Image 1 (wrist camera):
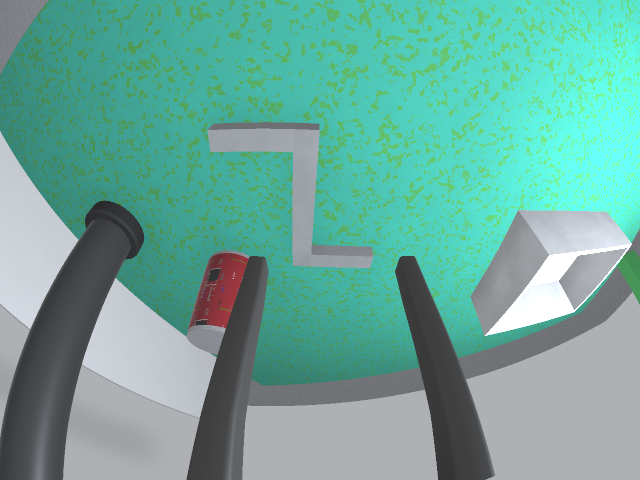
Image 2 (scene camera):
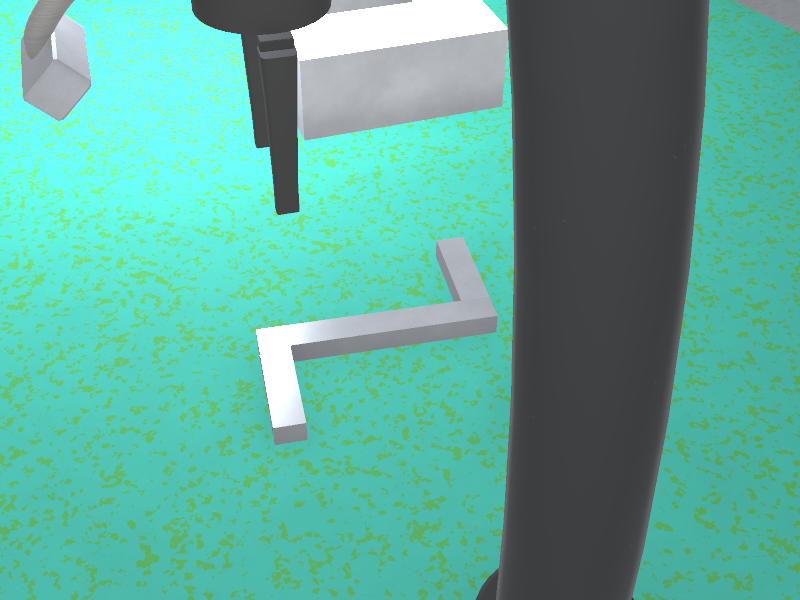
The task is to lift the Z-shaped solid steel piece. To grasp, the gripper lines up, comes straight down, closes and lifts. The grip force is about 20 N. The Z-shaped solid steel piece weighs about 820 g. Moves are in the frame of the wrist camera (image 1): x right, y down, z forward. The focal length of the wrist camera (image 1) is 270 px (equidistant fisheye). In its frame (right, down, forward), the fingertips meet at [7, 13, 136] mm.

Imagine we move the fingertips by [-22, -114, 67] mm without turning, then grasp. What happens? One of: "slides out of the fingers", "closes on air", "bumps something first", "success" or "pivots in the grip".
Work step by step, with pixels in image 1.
Open fingertips: [260, 116] and [341, 115]
Their height above the table: 8 mm
Way in: clear.
Between the pads: nothing. They close 1 mm to the side of it.
Answer: closes on air
